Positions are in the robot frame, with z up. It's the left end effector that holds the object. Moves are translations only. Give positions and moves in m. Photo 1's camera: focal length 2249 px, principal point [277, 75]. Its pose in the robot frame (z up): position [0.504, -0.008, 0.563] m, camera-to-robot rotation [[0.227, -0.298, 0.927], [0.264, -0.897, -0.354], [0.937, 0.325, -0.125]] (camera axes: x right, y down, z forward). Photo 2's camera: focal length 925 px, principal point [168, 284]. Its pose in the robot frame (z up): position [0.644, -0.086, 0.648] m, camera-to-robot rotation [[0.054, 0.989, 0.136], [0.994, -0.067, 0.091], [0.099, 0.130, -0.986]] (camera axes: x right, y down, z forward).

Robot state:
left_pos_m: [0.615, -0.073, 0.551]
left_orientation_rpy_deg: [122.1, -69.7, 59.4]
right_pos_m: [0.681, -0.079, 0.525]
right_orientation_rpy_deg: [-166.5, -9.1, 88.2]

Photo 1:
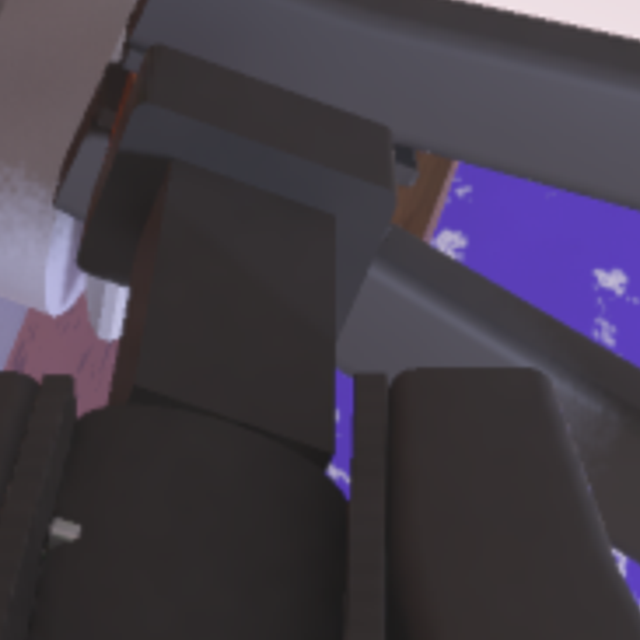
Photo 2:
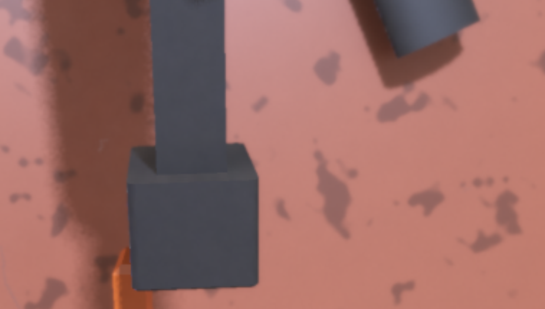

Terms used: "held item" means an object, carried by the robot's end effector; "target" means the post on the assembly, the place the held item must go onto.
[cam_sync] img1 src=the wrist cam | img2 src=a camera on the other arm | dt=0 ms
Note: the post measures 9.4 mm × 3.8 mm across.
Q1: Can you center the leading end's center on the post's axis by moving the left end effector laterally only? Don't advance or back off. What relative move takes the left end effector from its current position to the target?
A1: [-0.001, -0.007, -0.005]
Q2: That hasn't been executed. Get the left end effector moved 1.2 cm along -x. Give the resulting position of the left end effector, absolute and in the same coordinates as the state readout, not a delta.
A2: [0.603, -0.073, 0.551]
